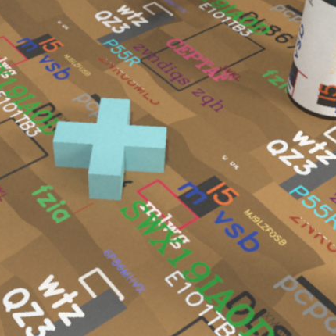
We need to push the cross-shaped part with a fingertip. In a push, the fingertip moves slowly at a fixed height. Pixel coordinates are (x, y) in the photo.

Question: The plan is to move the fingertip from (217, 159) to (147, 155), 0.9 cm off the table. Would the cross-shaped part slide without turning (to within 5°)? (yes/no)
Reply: yes
